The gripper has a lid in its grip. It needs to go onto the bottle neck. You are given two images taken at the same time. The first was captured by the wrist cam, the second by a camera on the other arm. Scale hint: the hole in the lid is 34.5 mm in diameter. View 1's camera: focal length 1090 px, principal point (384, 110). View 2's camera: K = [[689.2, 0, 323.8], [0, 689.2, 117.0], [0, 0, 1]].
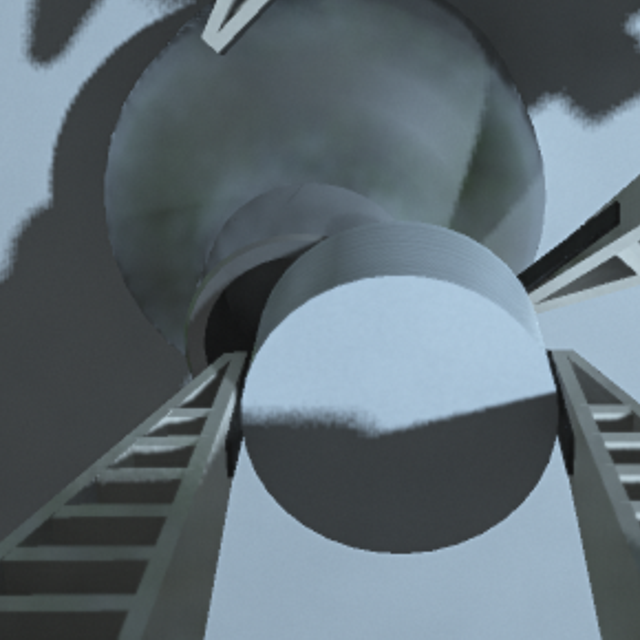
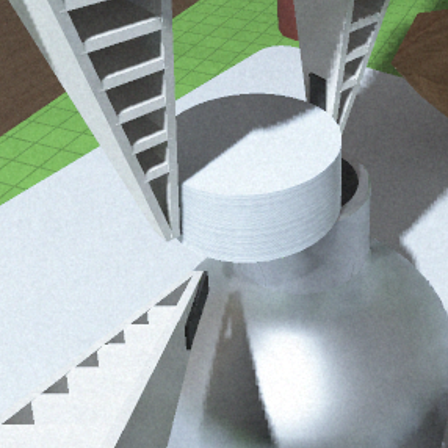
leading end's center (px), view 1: (398, 351)
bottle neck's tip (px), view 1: (302, 346)
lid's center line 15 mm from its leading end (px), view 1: (399, 412)
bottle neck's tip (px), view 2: (300, 180)
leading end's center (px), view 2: (253, 202)
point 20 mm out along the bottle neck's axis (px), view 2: (298, 105)
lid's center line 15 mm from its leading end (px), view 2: (249, 145)
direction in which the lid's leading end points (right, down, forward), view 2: [0.00, 0.86, 0.52]
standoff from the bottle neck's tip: 0 mm
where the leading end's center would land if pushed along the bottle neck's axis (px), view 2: (253, 203)
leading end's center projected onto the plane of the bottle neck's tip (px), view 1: (398, 350)
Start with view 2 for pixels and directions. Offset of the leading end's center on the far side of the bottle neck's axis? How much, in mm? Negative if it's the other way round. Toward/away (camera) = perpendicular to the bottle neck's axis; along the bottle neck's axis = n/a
-8
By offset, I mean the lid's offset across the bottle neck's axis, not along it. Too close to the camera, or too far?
Too close.
